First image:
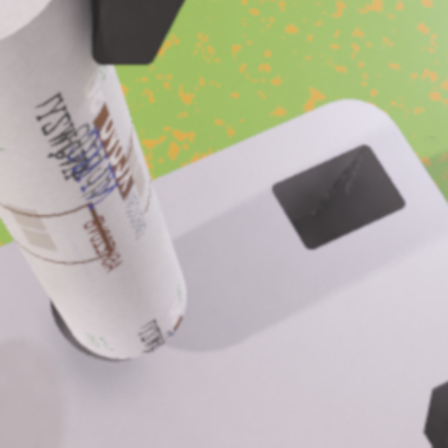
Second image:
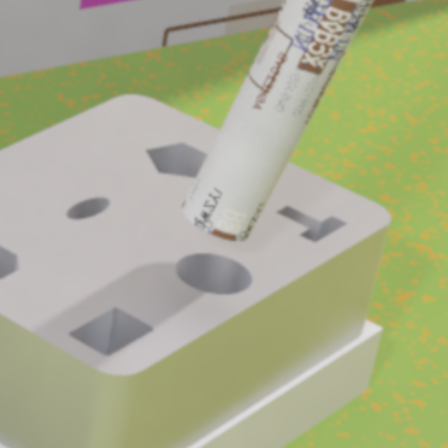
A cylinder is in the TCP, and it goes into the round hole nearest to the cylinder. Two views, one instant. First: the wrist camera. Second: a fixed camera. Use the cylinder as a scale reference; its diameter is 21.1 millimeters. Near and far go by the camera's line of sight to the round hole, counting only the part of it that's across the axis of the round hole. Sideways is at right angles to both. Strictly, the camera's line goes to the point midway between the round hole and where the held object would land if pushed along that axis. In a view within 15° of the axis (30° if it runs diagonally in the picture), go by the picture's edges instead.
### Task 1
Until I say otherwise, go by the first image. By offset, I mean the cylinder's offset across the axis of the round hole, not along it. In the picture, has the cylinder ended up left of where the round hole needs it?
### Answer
No

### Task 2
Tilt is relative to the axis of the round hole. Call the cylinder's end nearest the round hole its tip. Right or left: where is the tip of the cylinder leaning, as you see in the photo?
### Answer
right

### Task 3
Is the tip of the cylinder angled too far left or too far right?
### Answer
Too far right

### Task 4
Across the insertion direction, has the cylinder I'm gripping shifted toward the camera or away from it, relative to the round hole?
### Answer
It has shifted toward the camera.

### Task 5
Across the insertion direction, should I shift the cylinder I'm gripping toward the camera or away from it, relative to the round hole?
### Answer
I should shift it away from the camera.
